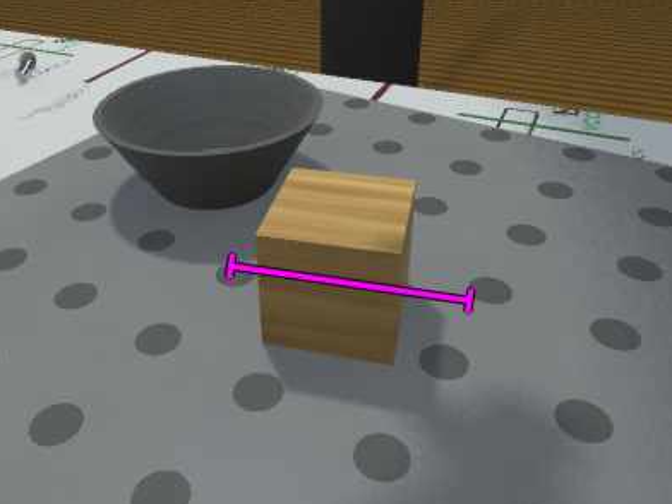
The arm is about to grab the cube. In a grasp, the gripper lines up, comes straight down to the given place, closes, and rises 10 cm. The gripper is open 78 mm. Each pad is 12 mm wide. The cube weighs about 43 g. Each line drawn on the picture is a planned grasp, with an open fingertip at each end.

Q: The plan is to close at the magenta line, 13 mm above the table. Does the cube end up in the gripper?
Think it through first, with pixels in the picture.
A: Open fingertips: (230, 266) and (469, 300)
Way in: clear.
The fingers overlap it by 28 mm from their tips.
Width at the pads: 40 mm
Once gripped, the pads press on it head-on.
Weight: about 43 g
Center of mass: (339, 261), 2 mm horizontally from the middle of where it's gripped
The pads can hold that.
Answer: Yes
